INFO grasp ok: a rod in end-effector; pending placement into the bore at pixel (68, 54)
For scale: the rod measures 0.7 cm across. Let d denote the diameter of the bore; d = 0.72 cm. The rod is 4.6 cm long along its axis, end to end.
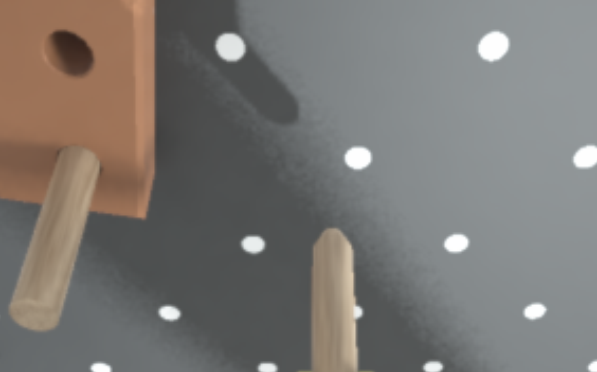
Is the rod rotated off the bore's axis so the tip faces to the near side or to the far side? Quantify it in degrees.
far side, 2°
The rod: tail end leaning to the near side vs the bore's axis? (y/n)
yes
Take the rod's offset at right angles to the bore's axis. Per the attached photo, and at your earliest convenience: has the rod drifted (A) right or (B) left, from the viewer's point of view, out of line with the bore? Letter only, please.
A
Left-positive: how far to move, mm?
47 mm
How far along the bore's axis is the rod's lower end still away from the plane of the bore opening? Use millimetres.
7 mm
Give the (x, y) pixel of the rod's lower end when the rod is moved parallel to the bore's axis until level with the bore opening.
(331, 208)
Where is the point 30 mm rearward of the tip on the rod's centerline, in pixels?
(334, 361)
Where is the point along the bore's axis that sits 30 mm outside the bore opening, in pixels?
(22, 181)
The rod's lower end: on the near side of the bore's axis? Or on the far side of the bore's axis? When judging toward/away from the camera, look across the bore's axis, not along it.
far side
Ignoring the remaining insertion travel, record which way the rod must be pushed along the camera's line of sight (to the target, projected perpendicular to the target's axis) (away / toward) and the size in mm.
Toward, 19 mm
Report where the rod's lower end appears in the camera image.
(332, 235)
